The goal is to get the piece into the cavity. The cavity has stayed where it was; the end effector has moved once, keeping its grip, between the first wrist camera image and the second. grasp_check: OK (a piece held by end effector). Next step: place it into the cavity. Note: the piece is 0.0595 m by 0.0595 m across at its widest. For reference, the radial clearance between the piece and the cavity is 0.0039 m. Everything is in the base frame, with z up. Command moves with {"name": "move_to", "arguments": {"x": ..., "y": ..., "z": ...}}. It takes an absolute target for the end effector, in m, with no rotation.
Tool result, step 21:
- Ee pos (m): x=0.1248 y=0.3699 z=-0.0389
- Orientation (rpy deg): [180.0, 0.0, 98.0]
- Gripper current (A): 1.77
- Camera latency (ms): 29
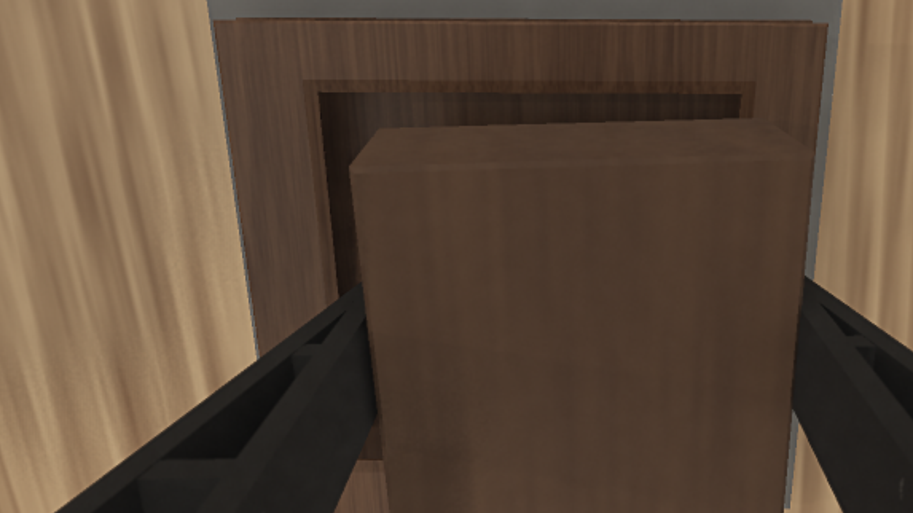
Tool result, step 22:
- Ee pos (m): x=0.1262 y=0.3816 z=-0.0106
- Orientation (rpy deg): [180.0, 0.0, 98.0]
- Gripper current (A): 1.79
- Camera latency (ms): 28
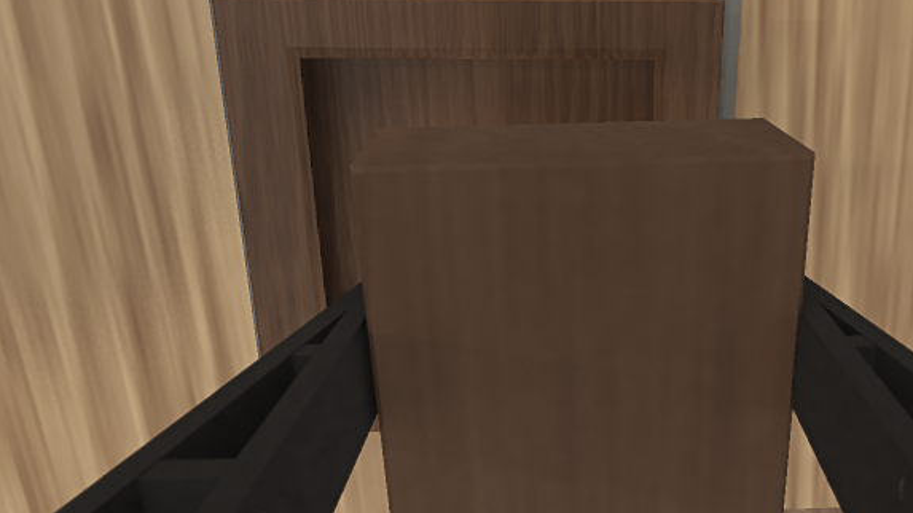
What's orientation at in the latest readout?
[180.0, 0.0, 98.0]

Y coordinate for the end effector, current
0.3816

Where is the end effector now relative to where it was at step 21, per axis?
x=0.0014 y=0.0117 z=0.0283
